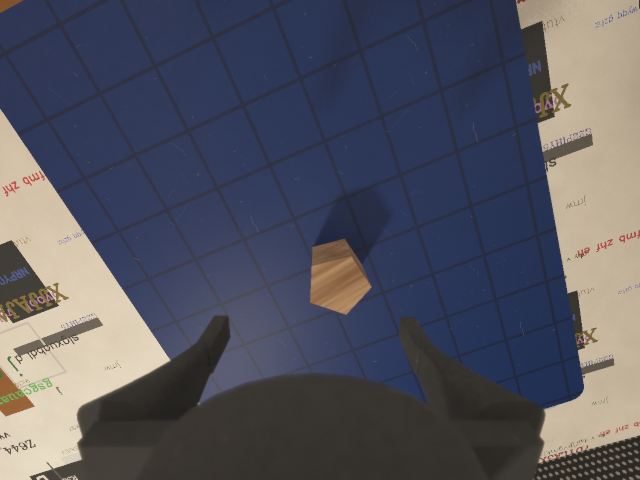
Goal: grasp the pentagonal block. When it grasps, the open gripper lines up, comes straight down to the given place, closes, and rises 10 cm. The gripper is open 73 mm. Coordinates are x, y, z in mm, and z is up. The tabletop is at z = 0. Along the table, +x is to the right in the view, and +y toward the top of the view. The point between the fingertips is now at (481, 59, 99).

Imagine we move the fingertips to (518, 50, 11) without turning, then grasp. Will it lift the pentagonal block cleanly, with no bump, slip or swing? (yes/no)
no
